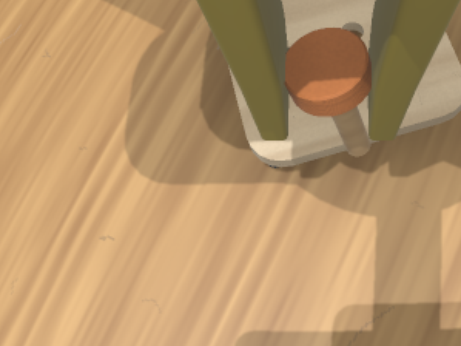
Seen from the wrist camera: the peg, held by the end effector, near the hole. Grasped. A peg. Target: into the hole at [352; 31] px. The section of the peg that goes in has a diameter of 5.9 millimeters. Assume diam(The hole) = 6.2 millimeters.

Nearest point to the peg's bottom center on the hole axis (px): (351, 16)
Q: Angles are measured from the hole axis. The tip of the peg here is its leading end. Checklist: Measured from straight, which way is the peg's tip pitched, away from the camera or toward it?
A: The tip is pitched 5° toward the camera.
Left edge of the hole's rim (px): (340, 32)
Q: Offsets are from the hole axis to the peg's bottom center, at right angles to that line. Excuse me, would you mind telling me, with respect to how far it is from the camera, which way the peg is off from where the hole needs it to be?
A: Too near the camera
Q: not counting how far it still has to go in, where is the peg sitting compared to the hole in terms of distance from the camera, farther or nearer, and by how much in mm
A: nearer, 37.5 mm
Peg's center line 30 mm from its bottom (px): (328, 73)
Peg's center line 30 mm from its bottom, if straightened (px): (354, 80)
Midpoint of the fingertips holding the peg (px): (328, 100)
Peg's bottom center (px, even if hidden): (358, 146)
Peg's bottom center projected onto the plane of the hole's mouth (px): (359, 158)
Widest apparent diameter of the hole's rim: 23 px
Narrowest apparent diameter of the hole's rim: 19 px
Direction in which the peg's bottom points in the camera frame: [0.24, 0.46, 0.86]
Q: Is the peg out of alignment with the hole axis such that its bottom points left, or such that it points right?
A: Right
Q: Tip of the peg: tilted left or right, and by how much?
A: Right by 10°
